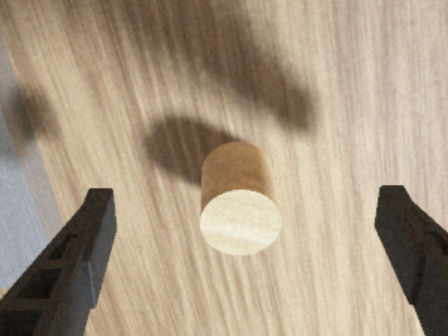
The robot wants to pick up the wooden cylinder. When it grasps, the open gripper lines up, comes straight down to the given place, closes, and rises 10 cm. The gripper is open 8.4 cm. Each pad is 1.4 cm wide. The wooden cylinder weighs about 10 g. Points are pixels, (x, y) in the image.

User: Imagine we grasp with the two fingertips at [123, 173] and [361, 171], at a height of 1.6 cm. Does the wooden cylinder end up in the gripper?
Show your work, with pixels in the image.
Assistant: Way in: clear.
The fingers overlap it by 1.3 cm from their tips.
Width at the pads: 2.5 cm
Once gripped, the pads press on it about 15° from head-on.
Weight: about 10 g
Center of mass: [238, 195], 1.0 cm horizontally from the middle of where it's gripped
The pads can hold that.
Answer: Yes.
